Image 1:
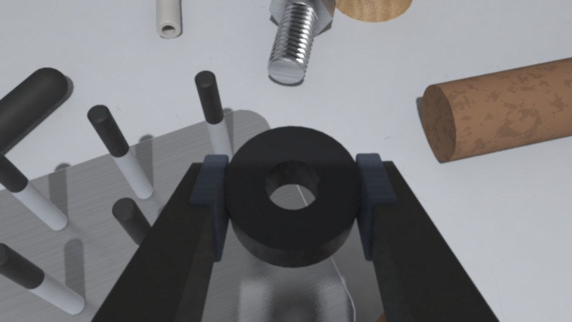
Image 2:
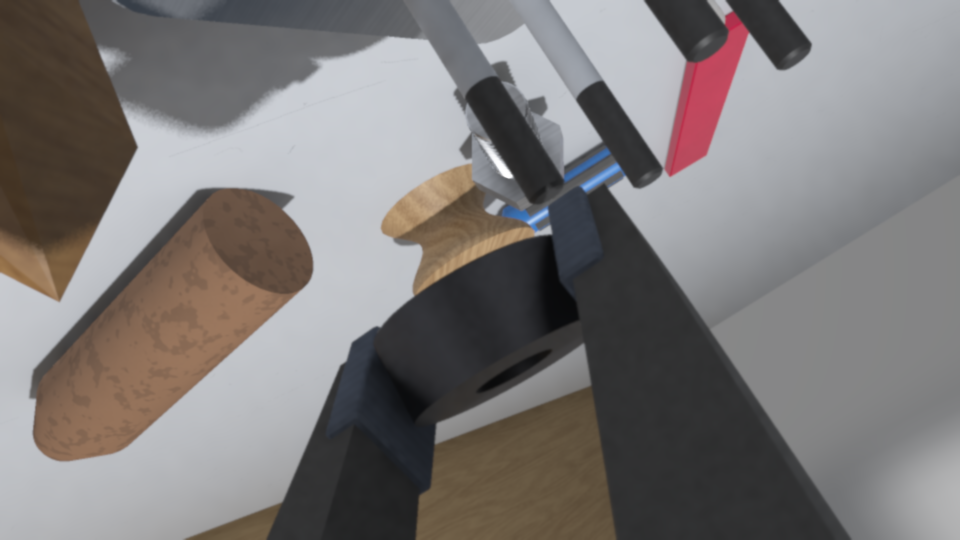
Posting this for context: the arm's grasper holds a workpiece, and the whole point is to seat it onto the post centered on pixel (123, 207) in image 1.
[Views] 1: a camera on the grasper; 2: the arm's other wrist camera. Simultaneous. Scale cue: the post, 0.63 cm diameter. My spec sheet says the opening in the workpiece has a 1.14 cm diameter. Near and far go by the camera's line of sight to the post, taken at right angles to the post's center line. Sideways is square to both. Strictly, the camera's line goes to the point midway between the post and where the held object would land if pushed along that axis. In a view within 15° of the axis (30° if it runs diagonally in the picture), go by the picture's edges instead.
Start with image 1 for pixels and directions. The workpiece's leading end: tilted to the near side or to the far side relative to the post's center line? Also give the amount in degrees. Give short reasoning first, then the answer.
If it were straight, the workpiece would be seen about 24° from end-on
It's seen about 23° from end-on
Its back end leans 24 - 23 = 1° to the near side, so its leading end points to the far side
=> Far side, 1°
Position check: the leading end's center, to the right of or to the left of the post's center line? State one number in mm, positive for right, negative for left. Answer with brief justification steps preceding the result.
Leading end at (292, 206), post at (123, 207)
Gap along the axis ≈ 9.8 mm
Pushed straight on, it lands at (292, 223)
Its miss has a component of 152.0 px right
Scale that way ≈ 4.06 px/mm
Offset = 152.0 / 4.06 = 37.4 mm
=> +37.4
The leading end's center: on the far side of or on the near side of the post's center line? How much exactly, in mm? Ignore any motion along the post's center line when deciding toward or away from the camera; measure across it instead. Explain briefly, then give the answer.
Image 1: leading end at (292, 206), post at (123, 207)
Image 2: leading end at (470, 293), post at (710, 49)
Let g be the gap along the axis, d the offset away from image 1's camera, and s the offset to the right in image 1
s ≈ 37.4 mm
In image 1 it looks -21.6 mm out along the axis: 0.5 g + 0.83 d - 0.24 s = -21.6
In image 2 it looks 6.8 mm out along the axis: 0.95 g + 0.29 d + 0.1 s = 6.8
Solving: g = 9.6 mm, d = -21.0 mm
=> Near side, 21.0 mm
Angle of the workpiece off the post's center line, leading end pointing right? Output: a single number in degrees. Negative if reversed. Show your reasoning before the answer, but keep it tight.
Leading end at (292, 206)
10 mm back along its center line: (292, 188)
If it were straight, that would be at (292, 187)
The difference has a component of 0.2 px right
At about 4.62 px/mm, that's 0.2 / 4.62 = 0.0 mm
Its back end leans asin(0.0 / 10) = 0° that way
=> 0
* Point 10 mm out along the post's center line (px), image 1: (110, 190)
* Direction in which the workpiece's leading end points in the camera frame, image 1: [0.00, 0.48, 0.88]
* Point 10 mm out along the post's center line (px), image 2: (755, 111)
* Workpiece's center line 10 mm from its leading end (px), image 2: (507, 358)
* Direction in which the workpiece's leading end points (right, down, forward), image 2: [-0.48, -0.84, 0.26]
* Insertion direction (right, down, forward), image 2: [-0.49, -0.83, 0.25]
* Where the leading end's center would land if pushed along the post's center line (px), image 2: (435, 233)
